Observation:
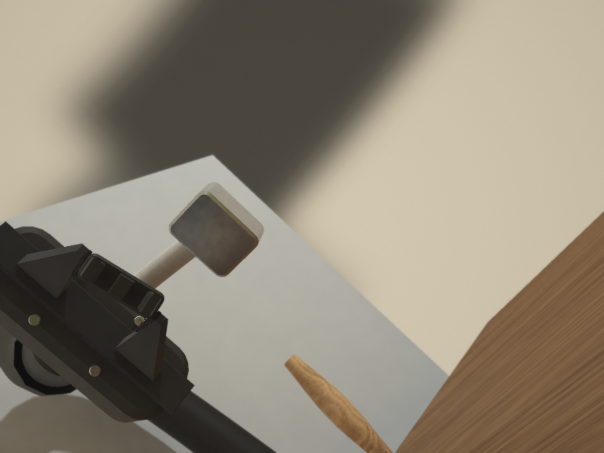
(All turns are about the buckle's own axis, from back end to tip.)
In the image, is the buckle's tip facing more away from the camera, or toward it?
toward

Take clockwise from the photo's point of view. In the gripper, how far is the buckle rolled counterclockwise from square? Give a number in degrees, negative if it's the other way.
10

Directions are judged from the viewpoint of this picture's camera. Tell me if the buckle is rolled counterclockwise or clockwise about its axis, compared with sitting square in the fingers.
counterclockwise

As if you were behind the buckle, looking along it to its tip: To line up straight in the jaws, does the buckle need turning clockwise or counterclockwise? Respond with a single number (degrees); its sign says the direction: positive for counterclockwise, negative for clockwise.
10
